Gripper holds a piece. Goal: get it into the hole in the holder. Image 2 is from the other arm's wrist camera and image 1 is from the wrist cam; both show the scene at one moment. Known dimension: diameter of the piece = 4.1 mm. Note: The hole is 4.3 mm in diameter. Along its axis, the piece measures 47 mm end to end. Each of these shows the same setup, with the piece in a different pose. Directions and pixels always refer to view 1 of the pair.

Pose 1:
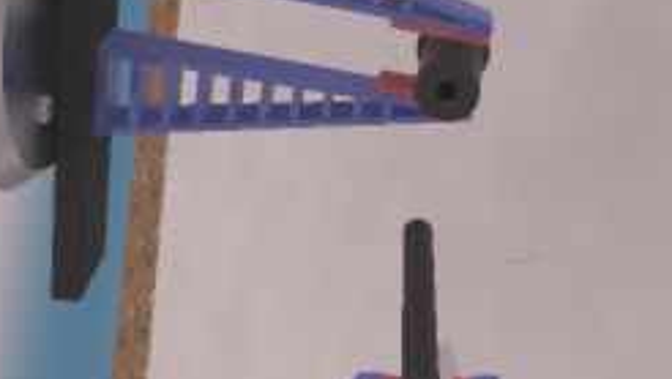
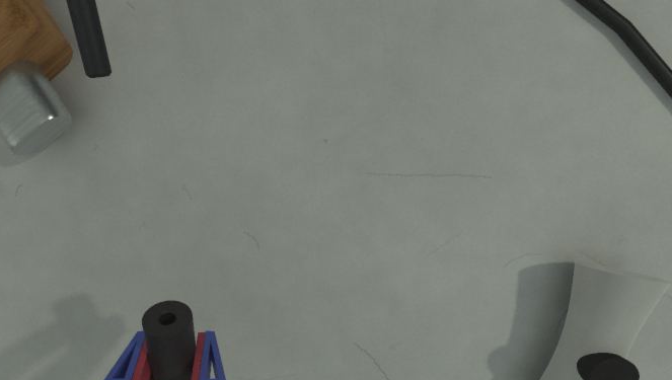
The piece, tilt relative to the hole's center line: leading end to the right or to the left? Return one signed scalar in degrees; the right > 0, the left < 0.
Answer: -5.1
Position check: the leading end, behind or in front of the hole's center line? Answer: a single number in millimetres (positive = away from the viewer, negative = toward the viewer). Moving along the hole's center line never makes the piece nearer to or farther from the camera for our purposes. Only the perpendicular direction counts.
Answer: -4.3

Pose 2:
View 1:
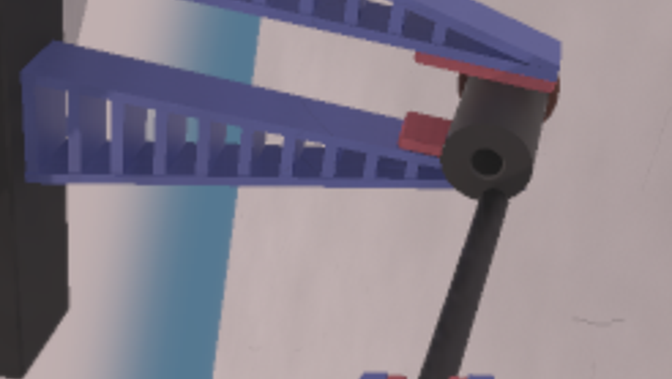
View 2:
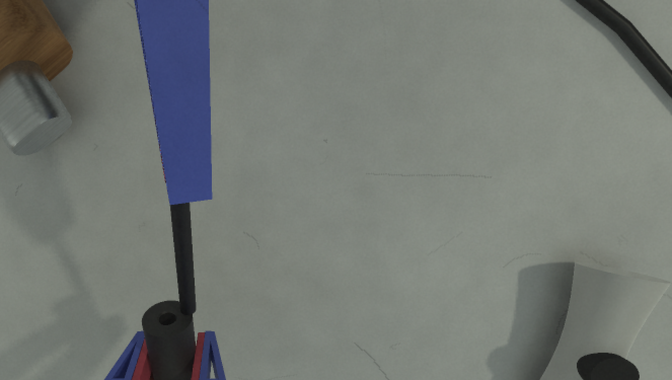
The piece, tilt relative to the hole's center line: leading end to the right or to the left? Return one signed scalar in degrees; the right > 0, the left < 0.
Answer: 1.9
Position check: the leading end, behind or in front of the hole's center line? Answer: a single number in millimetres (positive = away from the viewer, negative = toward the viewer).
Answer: 5.0

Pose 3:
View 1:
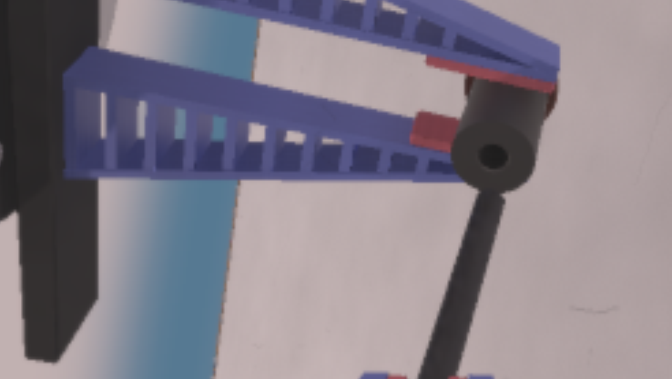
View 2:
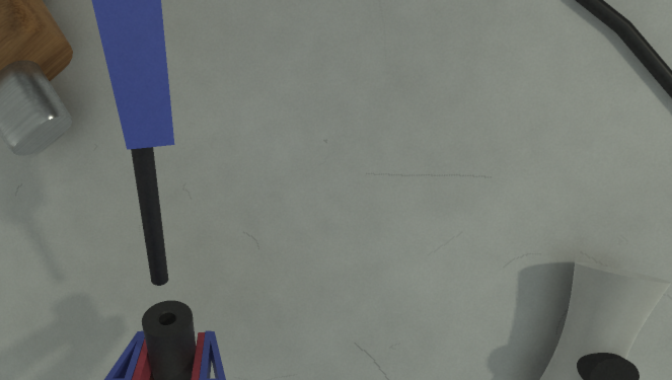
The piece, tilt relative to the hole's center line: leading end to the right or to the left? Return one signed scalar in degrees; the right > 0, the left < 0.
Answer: 1.6
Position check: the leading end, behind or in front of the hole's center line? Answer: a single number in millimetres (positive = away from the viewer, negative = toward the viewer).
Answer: -0.7
